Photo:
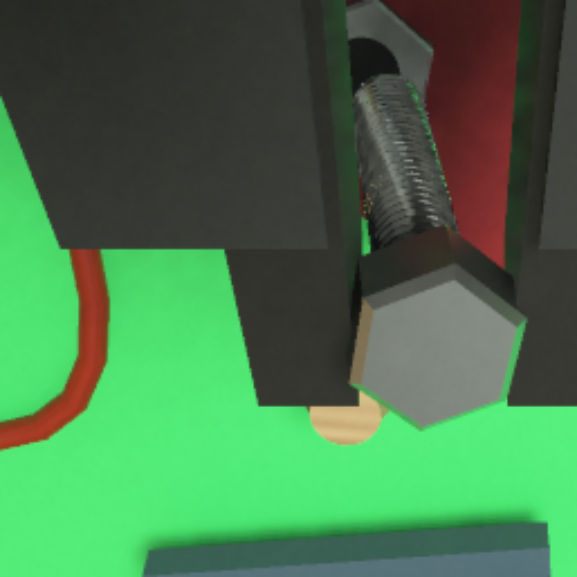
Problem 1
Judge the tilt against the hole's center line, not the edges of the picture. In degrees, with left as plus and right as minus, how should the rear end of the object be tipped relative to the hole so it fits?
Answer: +5.7°

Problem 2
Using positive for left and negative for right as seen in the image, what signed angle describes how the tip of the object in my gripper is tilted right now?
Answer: 5.7°

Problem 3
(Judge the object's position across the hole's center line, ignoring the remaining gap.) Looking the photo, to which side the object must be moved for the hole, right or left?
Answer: Left

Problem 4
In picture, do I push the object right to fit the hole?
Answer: No

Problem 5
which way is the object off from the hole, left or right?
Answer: right
